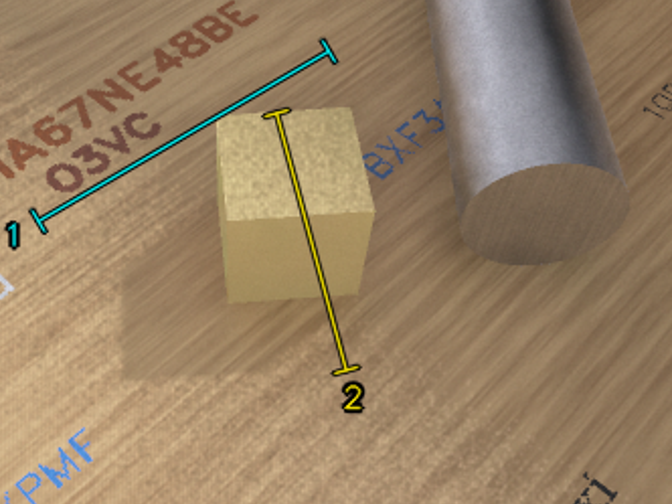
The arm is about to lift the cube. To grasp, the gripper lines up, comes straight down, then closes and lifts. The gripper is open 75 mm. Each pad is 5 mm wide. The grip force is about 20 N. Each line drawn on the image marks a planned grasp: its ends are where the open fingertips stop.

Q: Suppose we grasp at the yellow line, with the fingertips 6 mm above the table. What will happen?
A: It's held firmly, and lifts cleanly.
